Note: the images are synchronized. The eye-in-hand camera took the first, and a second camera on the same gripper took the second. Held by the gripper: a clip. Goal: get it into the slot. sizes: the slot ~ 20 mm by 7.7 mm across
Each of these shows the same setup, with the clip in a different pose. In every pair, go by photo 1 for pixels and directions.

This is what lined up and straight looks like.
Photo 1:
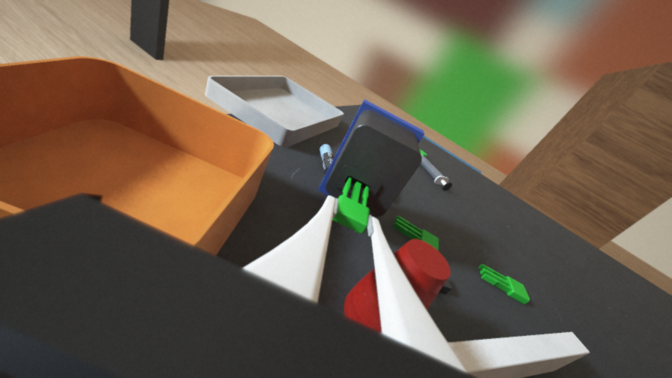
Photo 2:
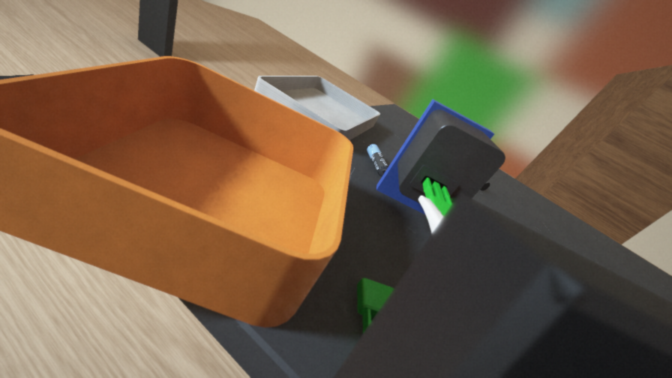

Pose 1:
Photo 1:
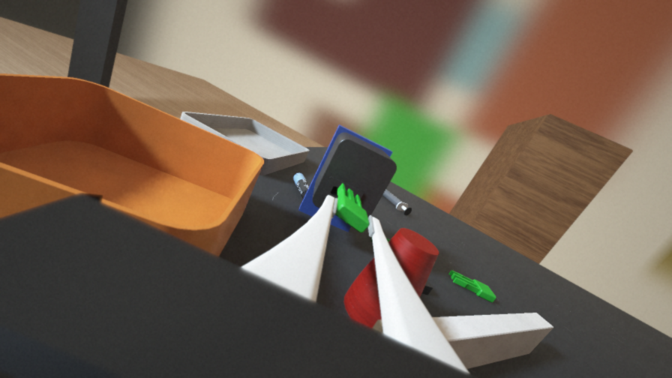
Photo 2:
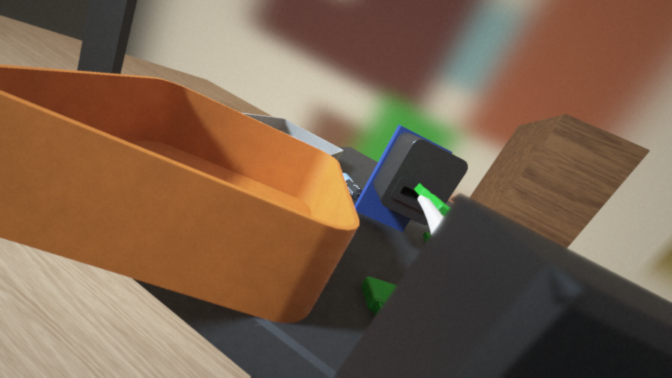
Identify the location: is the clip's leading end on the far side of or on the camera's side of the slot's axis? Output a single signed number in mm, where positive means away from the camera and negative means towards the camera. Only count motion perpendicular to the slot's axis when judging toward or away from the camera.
-7.0
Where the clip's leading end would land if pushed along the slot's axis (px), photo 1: (347, 185)
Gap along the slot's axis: 17.8 mm

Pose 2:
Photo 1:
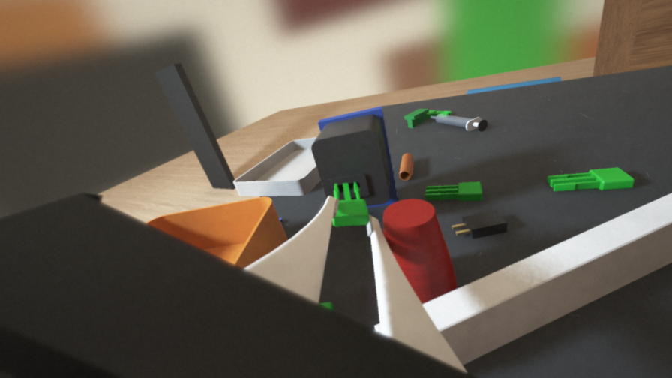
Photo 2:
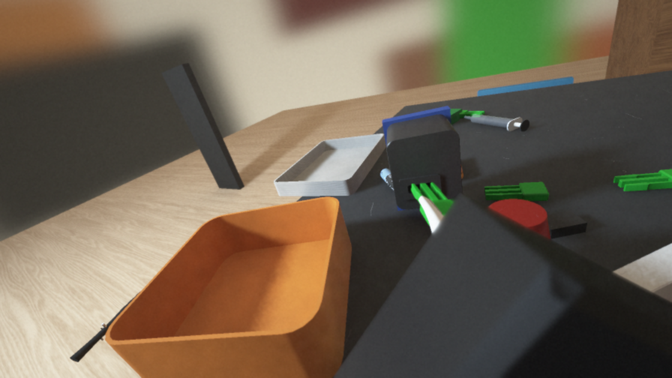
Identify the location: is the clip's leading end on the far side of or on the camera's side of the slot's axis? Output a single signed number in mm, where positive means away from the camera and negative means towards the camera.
-6.7
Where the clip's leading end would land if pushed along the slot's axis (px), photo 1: (347, 180)
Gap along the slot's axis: 11.0 mm

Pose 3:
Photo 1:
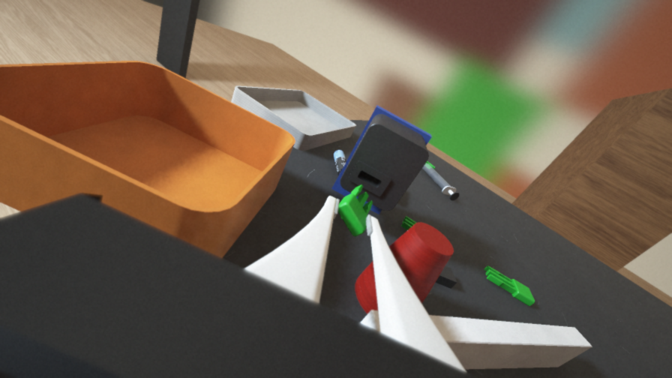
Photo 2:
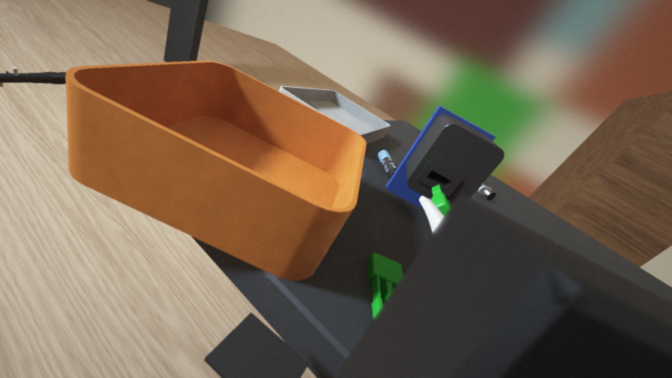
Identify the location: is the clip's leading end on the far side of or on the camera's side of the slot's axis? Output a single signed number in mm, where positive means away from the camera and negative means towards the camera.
4.1
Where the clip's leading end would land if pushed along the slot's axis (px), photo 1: (367, 183)
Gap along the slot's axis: 24.0 mm

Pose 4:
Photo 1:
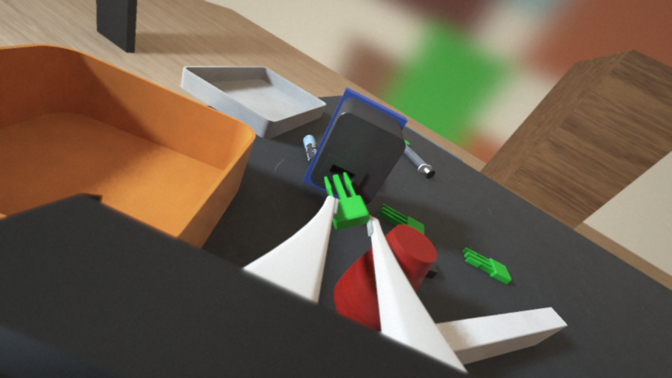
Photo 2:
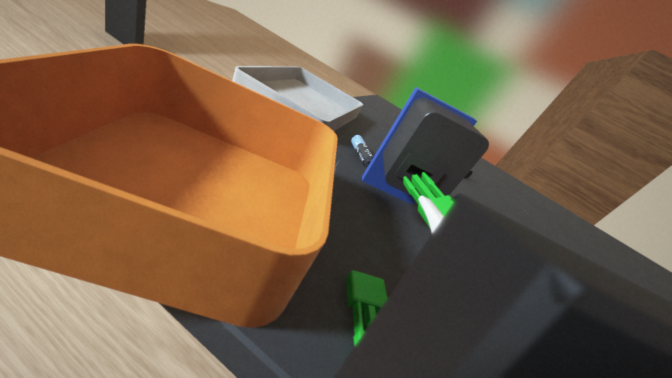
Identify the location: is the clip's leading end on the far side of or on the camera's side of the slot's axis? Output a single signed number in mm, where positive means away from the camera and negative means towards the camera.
2.3
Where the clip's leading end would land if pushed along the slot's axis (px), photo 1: (336, 174)
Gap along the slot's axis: 4.9 mm

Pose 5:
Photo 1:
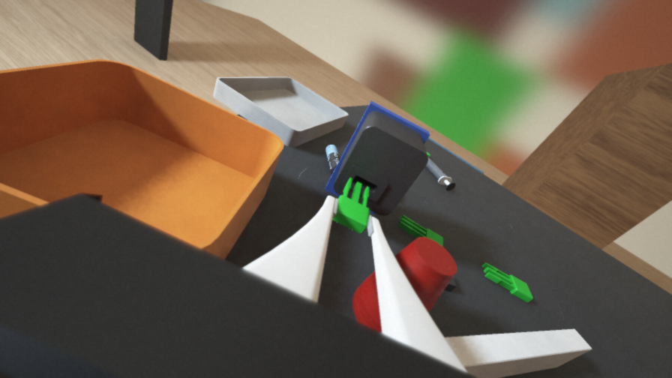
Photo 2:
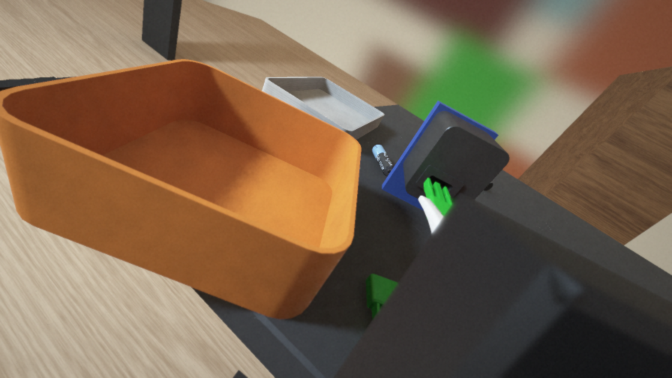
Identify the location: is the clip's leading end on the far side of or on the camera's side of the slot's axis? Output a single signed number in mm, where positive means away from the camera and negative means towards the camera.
-1.6
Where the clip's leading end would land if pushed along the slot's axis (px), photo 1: (358, 181)
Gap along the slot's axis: 7.3 mm
